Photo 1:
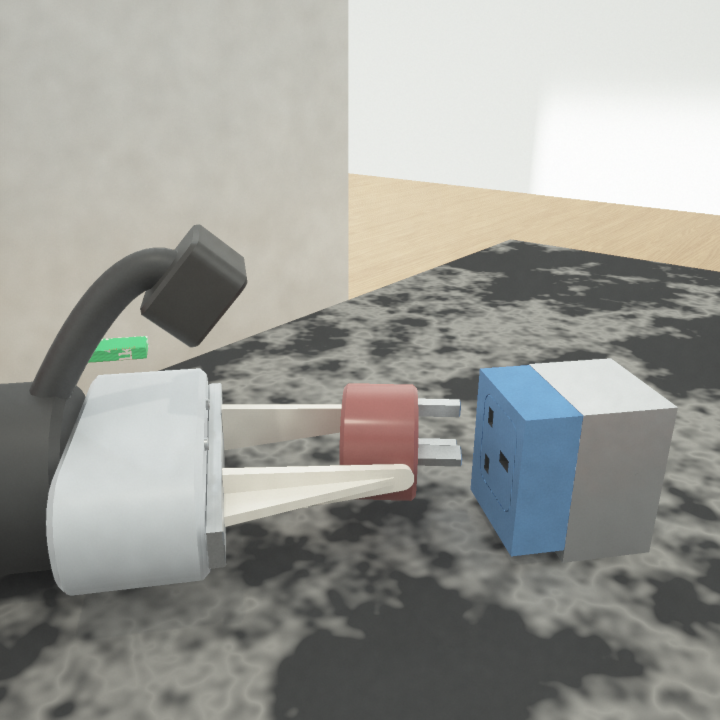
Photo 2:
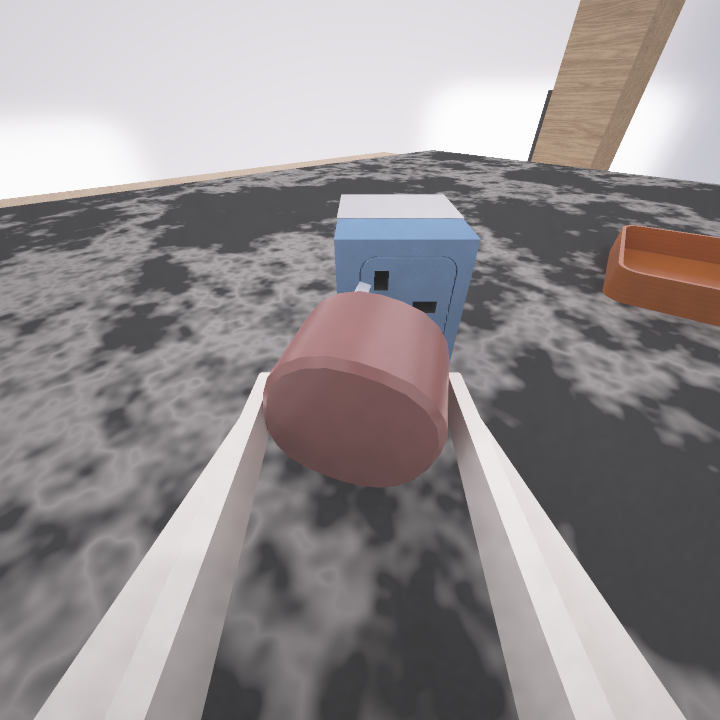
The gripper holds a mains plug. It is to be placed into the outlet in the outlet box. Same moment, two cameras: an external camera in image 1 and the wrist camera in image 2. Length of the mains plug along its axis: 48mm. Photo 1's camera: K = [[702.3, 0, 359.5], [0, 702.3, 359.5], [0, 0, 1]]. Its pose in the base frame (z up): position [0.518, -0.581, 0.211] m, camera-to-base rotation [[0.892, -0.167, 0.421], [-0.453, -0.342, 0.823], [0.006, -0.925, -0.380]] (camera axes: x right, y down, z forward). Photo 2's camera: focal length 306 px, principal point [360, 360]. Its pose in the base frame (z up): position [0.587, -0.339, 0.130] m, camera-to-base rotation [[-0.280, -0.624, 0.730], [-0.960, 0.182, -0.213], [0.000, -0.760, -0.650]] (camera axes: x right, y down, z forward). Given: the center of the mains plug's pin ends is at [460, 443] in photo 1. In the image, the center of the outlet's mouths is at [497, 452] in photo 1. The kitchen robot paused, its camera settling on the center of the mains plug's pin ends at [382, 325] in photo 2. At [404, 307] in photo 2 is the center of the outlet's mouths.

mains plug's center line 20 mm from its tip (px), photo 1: [411, 442]
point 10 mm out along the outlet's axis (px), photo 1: [473, 454]
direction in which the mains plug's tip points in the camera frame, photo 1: [1.00, 0.02, -0.04]
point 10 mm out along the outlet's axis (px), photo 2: [407, 321]
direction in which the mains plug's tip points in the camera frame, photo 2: [0.23, -0.64, 0.74]
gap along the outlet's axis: 12.5 mm
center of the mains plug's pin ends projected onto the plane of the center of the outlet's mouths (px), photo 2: [380, 307]
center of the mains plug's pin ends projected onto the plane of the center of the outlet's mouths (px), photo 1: [488, 441]
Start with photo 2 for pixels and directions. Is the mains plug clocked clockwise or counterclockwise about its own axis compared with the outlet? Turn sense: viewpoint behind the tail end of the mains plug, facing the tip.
clockwise
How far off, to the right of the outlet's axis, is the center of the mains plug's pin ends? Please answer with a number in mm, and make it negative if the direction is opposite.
-9.3
